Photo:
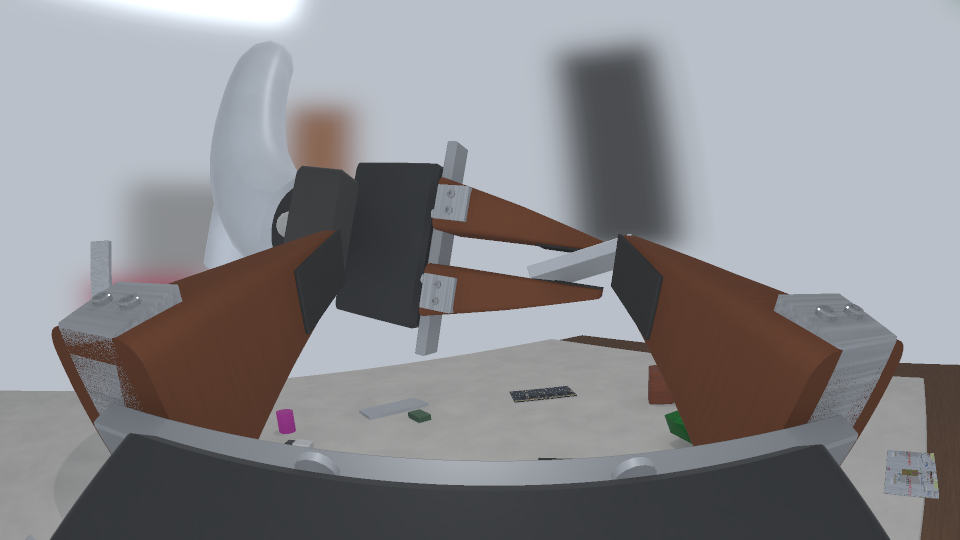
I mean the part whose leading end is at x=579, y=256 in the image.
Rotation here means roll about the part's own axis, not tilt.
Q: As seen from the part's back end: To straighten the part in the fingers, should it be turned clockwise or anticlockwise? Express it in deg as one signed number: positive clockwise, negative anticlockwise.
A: -25
